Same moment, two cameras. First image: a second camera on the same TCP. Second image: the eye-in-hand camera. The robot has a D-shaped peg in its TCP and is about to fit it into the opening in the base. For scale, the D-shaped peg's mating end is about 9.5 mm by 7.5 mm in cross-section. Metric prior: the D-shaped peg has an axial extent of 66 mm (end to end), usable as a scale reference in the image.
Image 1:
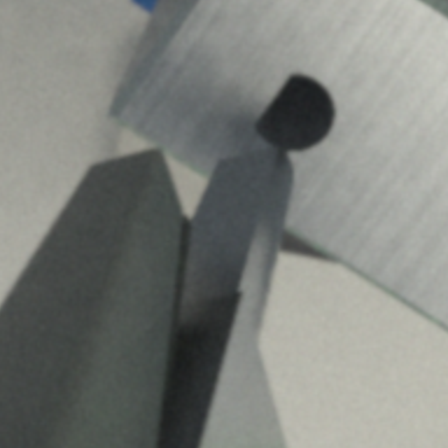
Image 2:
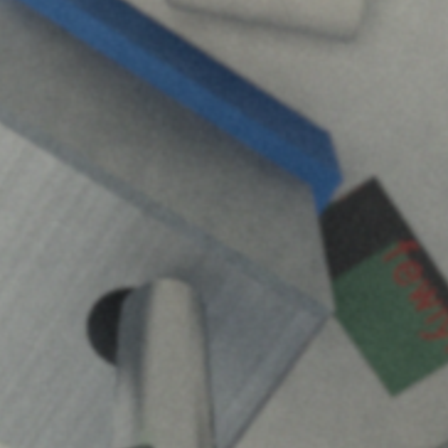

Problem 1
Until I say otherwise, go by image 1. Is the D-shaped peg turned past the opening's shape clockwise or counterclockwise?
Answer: clockwise
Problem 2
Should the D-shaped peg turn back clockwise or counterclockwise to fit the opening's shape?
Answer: counterclockwise
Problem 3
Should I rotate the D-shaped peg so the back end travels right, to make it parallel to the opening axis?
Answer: yes
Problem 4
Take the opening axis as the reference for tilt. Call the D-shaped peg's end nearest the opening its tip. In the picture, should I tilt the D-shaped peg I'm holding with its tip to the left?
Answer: Yes
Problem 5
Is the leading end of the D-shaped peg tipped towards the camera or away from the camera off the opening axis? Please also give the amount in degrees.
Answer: away, 7 degrees
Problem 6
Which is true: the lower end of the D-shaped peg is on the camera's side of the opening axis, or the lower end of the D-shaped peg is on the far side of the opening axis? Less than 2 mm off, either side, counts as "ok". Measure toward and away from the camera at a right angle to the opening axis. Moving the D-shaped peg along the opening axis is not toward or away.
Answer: far side
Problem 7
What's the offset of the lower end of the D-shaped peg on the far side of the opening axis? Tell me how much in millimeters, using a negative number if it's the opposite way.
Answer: 4.9
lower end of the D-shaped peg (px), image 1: (254, 174)
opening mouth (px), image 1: (293, 112)
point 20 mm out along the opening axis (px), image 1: (292, 192)
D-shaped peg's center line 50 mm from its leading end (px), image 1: (171, 428)
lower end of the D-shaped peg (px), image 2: (164, 316)
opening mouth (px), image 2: (130, 328)
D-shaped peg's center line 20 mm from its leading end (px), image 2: (163, 433)
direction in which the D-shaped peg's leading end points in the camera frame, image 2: [-0.09, -0.37, 0.92]
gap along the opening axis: 7.1 mm
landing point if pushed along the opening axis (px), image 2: (168, 291)
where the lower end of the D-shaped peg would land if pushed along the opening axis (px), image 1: (257, 146)
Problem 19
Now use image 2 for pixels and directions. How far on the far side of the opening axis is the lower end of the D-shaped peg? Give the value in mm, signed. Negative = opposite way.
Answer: -5.6
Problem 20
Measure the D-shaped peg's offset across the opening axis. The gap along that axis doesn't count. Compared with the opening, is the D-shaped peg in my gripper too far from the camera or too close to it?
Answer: It's too close to the camera.
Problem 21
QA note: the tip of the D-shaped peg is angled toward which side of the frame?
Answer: Left
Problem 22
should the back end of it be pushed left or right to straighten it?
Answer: left
